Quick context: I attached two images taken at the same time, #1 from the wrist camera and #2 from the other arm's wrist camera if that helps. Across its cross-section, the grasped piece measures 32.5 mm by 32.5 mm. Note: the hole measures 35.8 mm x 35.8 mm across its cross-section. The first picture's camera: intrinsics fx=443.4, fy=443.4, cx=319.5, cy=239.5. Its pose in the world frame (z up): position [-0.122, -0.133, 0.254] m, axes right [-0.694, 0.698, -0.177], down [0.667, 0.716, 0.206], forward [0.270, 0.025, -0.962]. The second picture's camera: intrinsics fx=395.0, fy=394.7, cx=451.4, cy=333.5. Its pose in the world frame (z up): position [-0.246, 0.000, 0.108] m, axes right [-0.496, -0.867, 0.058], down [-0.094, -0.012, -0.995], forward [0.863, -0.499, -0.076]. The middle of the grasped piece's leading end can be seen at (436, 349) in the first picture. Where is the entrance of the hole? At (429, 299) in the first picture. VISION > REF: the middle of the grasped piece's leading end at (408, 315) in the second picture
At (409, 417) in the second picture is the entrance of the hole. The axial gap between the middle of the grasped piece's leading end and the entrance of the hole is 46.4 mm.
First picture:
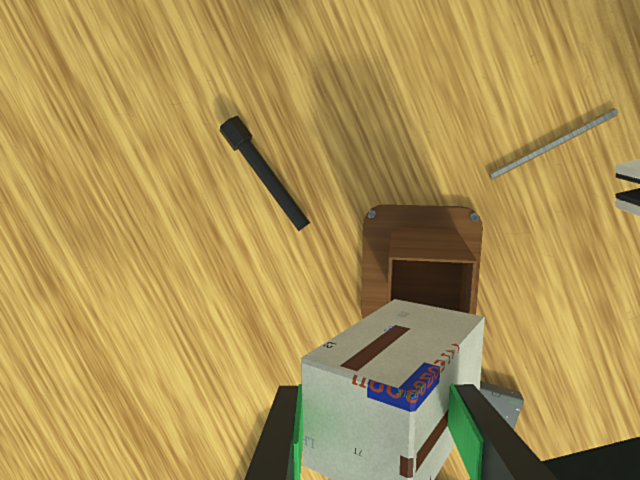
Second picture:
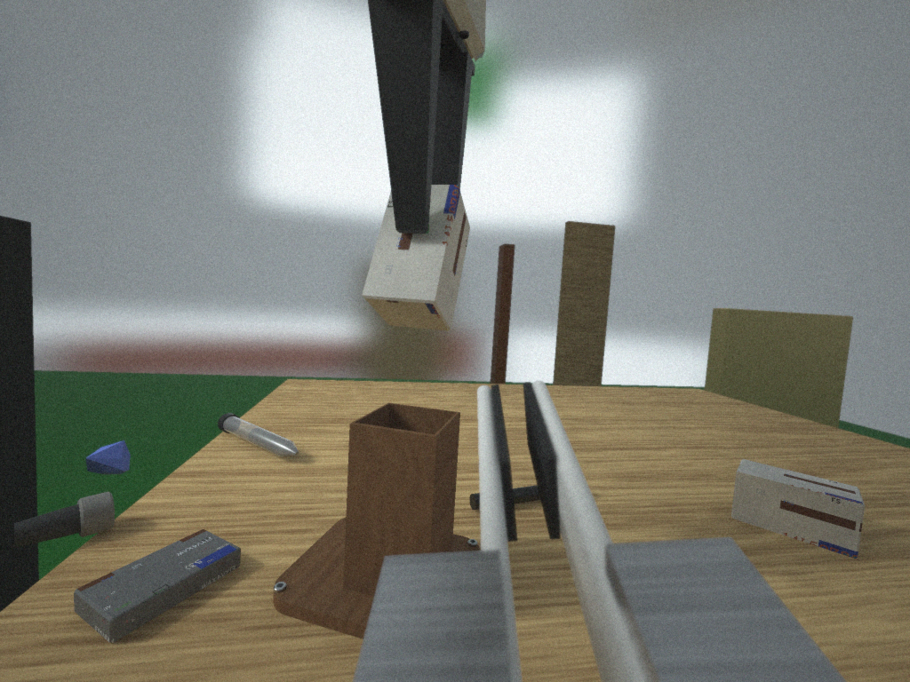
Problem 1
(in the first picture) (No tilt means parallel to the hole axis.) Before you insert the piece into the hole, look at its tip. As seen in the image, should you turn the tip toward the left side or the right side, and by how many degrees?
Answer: The left side, 24 degrees
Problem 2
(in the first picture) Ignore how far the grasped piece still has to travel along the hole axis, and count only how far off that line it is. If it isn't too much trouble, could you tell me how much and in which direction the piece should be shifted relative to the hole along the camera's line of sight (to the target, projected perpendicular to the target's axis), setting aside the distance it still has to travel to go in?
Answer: 3 mm toward the camera
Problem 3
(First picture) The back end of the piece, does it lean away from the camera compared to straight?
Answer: No
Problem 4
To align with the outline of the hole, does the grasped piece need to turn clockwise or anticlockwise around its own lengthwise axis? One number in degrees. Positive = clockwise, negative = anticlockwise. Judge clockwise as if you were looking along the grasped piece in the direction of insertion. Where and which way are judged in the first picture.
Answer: +1
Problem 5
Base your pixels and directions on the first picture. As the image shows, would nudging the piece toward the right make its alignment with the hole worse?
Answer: No
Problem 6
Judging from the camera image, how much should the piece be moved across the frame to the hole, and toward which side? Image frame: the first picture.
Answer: 1 mm toward the right
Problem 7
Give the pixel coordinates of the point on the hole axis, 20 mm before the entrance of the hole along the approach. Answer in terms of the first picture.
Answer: (432, 315)
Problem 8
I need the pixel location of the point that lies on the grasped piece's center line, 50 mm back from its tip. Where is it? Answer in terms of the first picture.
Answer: (370, 416)
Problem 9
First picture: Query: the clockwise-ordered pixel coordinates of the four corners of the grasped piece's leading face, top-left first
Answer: (398, 301), (482, 317), (476, 401), (395, 376)
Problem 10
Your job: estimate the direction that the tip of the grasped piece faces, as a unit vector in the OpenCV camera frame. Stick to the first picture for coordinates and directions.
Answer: [0.57, -0.16, 0.81]
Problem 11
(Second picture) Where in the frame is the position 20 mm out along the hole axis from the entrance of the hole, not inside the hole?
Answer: (411, 373)
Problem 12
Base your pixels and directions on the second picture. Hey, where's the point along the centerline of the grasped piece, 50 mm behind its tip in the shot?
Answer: (429, 222)
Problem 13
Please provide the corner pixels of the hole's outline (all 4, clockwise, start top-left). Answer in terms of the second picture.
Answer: (354, 422), (389, 403), (456, 412), (434, 434)
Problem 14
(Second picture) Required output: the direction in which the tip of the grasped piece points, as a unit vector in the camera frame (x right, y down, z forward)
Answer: [-0.17, 0.93, -0.32]
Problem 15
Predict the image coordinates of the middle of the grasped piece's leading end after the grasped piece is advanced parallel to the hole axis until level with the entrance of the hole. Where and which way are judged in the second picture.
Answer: (403, 415)
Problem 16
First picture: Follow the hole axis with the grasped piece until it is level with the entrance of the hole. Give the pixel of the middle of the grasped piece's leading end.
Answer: (428, 304)
